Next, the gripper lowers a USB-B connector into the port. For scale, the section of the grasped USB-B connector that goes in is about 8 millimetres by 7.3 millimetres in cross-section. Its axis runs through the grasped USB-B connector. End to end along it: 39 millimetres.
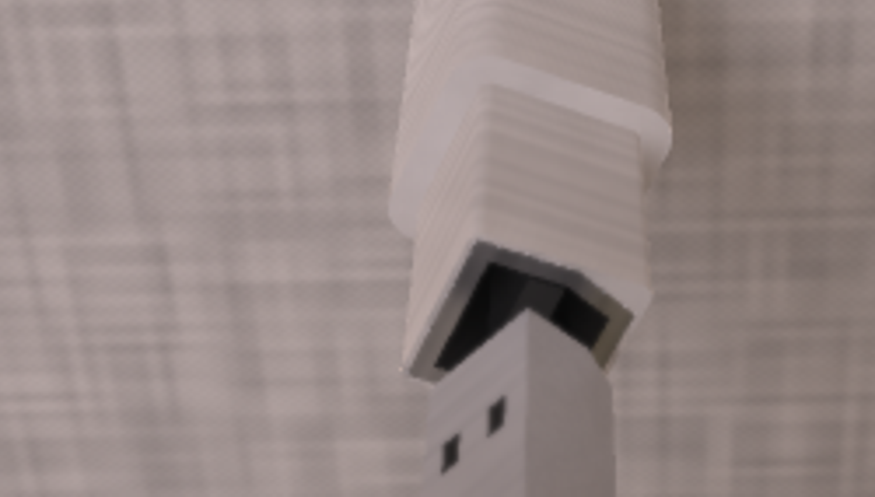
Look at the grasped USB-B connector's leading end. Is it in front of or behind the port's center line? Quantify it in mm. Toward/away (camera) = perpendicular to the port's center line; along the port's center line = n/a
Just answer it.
0.6 mm in front
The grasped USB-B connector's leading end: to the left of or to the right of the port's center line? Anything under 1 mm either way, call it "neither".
neither
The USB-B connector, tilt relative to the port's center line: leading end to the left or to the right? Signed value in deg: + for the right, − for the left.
0
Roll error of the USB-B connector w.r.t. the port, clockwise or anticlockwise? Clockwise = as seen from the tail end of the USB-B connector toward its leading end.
Clockwise
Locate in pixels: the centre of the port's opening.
(525, 334)
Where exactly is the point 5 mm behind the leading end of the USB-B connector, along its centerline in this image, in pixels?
(527, 457)
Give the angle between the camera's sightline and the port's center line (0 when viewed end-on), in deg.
47
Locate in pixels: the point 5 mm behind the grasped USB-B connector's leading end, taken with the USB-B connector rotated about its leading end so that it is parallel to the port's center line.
(527, 457)
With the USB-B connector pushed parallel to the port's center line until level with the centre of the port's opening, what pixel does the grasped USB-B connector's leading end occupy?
(529, 327)
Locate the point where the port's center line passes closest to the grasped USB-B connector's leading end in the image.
(524, 386)
